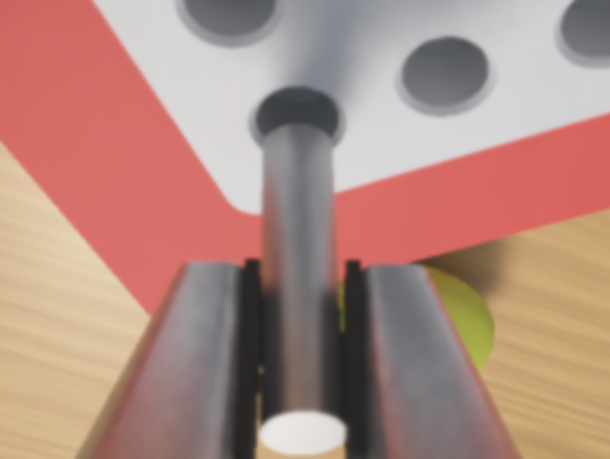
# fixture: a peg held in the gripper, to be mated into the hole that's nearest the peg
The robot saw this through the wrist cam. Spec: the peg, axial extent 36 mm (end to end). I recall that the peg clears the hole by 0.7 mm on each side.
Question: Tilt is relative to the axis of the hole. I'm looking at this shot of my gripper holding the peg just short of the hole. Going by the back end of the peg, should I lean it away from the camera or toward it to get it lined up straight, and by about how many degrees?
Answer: Toward the camera, 3°
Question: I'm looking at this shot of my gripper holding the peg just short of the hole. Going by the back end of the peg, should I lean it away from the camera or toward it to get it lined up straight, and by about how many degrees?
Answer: Toward the camera, 3°
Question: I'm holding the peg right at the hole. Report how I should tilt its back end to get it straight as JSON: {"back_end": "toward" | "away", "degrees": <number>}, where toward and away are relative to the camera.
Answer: {"back_end": "toward", "degrees": 3}
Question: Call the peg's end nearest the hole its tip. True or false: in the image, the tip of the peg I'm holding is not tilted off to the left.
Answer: False
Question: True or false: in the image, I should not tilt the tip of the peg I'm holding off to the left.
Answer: True
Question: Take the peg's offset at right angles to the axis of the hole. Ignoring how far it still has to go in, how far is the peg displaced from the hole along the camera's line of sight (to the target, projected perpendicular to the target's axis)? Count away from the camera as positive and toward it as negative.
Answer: +2.9 mm
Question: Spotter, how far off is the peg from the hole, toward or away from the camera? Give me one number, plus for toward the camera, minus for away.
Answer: -2.9 mm
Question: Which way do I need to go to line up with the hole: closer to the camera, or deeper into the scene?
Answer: Closer to the camera.
